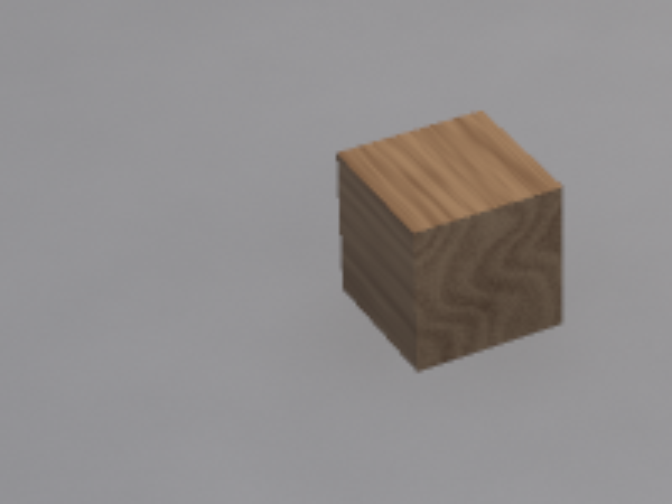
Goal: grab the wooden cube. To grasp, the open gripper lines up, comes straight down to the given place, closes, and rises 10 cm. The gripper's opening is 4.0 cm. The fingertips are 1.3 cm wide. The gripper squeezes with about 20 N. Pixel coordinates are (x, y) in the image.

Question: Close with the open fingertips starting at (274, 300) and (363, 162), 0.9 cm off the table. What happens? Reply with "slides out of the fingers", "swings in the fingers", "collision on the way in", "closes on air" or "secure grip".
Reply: slides out of the fingers
